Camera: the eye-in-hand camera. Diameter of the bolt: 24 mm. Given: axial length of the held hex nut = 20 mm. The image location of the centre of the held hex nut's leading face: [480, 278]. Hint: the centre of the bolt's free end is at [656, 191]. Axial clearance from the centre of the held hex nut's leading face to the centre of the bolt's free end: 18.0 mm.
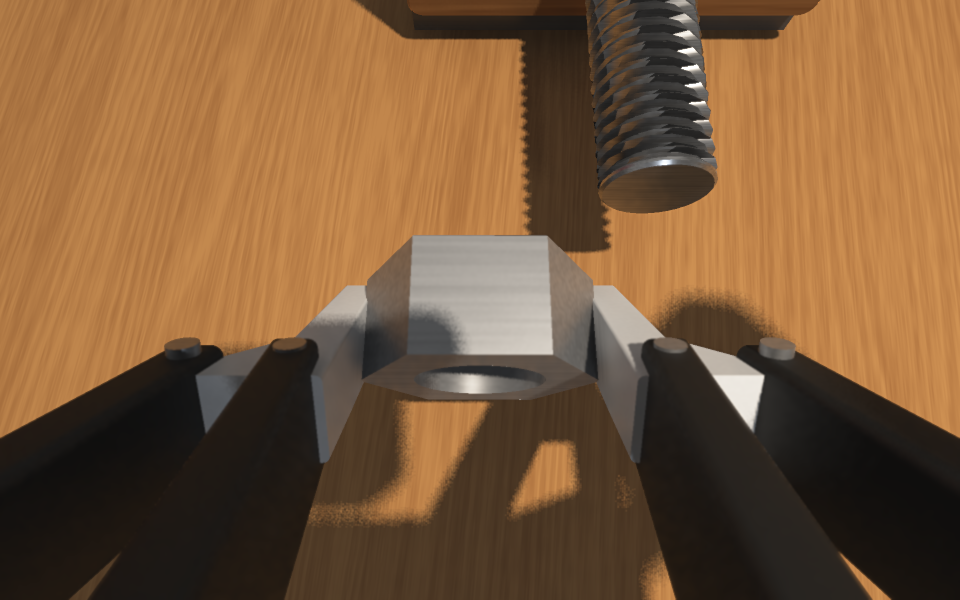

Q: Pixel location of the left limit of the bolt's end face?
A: [602, 195]

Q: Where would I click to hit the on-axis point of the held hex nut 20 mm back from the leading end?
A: [479, 378]

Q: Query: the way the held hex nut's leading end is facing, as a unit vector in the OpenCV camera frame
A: [0.00, -0.94, 0.35]

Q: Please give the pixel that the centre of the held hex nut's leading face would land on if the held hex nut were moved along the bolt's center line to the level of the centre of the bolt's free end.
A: [480, 195]

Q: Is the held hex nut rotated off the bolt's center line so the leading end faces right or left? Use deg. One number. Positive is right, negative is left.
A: -1

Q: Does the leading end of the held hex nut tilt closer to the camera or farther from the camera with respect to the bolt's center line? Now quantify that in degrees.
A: farther, 5°

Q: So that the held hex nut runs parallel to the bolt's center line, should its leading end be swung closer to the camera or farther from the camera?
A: closer
